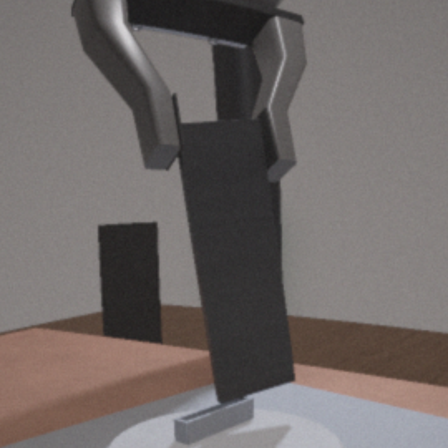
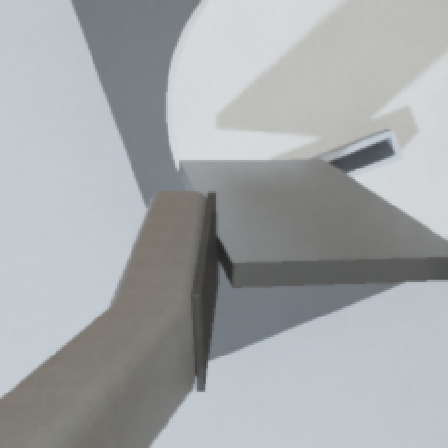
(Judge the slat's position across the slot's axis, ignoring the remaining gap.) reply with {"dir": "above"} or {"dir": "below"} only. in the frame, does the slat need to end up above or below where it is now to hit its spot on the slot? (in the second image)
{"dir": "below"}
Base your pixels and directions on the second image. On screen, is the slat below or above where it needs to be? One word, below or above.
above
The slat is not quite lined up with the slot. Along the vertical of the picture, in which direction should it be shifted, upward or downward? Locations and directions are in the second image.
Downward
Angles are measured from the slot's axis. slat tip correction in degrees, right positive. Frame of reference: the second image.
7
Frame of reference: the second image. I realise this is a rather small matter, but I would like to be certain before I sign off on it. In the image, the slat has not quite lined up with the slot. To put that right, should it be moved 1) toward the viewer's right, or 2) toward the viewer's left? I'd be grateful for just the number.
1
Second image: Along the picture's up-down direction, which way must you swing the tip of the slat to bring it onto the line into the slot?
Downward
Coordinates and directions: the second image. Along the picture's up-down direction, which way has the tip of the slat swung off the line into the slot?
Upward
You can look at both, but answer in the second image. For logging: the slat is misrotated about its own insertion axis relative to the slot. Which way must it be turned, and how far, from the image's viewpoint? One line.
counterclockwise 21 degrees
